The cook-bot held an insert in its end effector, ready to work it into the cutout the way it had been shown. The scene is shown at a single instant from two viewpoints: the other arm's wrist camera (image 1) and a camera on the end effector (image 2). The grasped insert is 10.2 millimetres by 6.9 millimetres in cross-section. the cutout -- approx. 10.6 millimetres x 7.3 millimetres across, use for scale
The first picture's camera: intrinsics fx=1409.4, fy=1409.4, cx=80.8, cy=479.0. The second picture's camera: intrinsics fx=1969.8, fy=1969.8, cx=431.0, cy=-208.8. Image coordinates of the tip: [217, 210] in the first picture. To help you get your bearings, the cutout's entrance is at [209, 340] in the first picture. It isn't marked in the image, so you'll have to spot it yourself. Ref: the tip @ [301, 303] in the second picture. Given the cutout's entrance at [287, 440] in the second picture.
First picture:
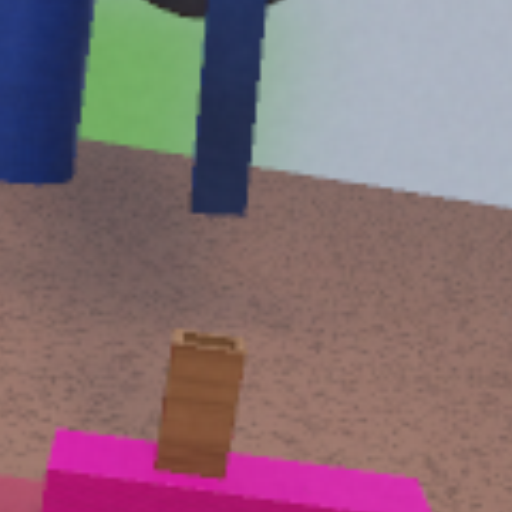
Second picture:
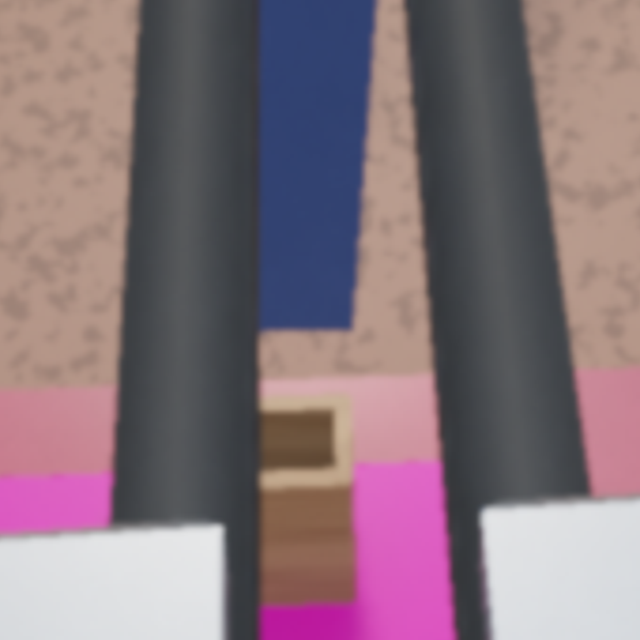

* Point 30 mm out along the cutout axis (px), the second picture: [273, 276]
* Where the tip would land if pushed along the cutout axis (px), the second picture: [310, 439]
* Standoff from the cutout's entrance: 25 mm
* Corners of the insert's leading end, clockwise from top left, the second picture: [250, 276], [350, 275], [353, 331], [250, 332]
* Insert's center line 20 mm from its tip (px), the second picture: [308, 166]
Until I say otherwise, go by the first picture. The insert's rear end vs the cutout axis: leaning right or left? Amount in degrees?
4° left
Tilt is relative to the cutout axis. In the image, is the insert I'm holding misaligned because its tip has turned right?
Yes
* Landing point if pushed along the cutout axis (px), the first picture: [196, 338]
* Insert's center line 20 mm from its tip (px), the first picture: [227, 102]
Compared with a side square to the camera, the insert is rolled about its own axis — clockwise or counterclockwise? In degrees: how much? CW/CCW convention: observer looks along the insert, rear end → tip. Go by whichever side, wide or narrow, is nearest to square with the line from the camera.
Can't tell exactly from this view: somewhere between 14° clockwise and 23° counterclockwise. A closer look or another angle would help.
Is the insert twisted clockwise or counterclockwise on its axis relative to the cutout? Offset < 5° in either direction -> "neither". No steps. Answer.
neither
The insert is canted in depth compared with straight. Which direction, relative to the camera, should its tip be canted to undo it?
Toward the camera
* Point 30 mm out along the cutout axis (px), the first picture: [234, 187]
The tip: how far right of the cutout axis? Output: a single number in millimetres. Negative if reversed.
-3
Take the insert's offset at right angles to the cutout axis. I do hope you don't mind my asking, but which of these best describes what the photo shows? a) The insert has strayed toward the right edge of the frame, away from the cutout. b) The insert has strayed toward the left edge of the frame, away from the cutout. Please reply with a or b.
b
